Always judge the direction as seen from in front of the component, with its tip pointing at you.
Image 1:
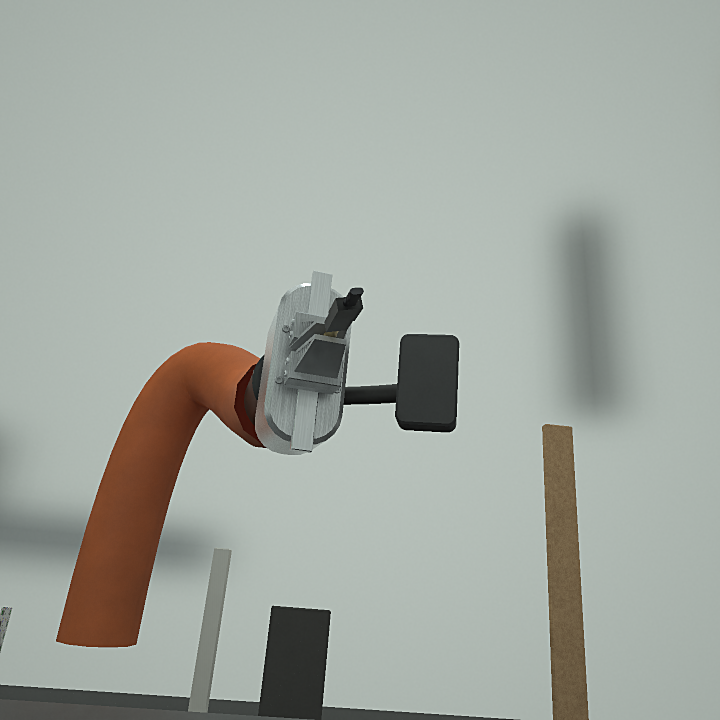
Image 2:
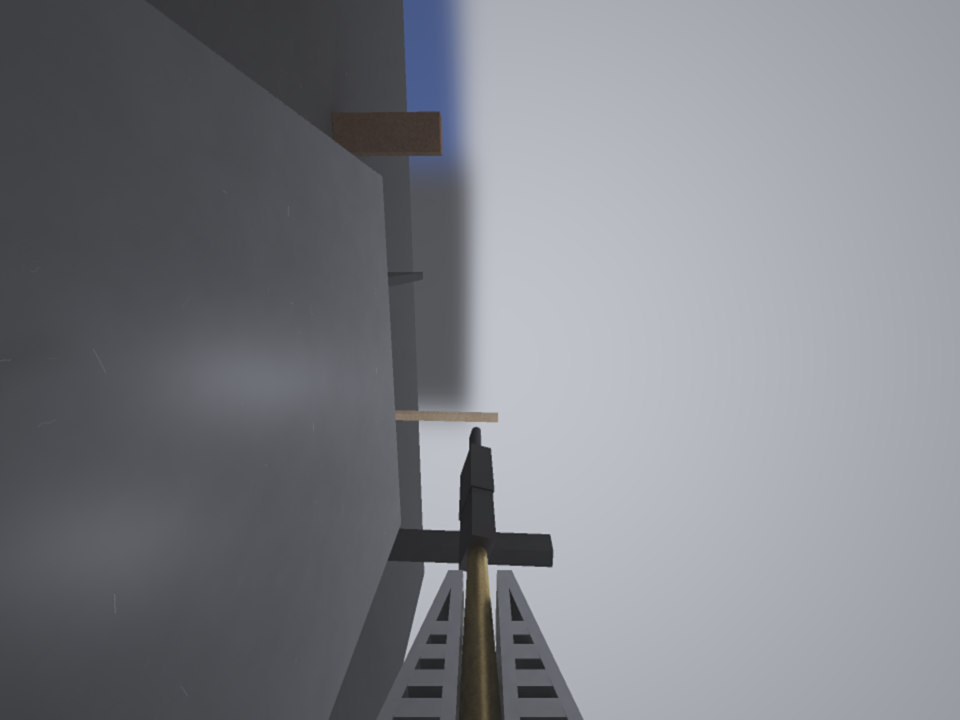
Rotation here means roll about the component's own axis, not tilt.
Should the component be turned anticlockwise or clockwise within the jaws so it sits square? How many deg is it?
16.6 degrees clockwise
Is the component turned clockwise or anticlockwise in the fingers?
Anticlockwise
